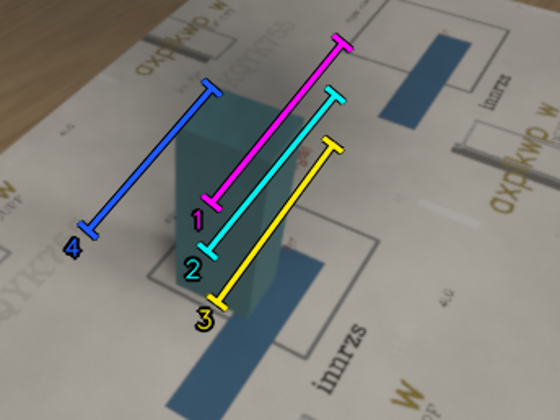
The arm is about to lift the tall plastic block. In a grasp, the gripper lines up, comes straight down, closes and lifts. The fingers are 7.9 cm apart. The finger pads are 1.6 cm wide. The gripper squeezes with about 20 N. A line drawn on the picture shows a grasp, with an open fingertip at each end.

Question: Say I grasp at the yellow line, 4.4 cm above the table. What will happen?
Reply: It's held firmly, and lifts cleanly.
